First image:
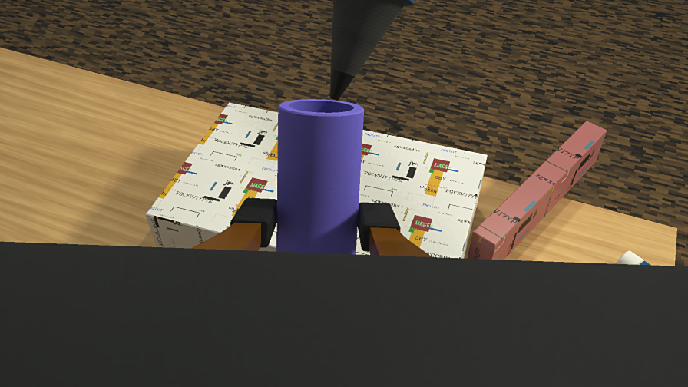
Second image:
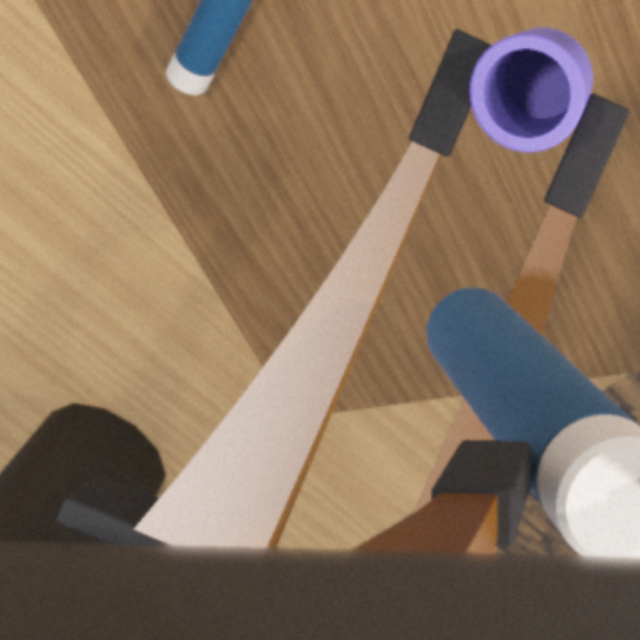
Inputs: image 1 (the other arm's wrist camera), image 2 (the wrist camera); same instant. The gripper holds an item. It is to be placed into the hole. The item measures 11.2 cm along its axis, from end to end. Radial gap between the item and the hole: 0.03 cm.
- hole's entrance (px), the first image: (321, 106)
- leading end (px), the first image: (333, 99)
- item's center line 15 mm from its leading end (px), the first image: (359, 21)
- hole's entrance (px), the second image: (527, 93)
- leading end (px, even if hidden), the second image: (449, 307)
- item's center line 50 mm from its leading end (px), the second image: (507, 372)
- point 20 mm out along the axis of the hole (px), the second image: (518, 101)
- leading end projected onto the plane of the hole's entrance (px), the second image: (455, 297)
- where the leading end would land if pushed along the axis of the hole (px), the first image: (331, 146)

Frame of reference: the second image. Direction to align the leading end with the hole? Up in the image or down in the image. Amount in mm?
up, 39.9 mm

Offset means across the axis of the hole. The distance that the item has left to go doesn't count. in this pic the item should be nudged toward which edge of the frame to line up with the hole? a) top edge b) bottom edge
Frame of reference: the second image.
a

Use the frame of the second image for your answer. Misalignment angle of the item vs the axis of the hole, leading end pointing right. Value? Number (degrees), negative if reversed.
-18

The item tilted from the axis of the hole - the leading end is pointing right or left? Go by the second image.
left

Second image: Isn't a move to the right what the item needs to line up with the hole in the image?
Yes

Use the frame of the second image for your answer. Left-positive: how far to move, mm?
-15.2 mm

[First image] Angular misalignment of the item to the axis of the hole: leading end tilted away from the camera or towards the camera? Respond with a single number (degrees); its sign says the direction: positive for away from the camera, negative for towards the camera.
-8
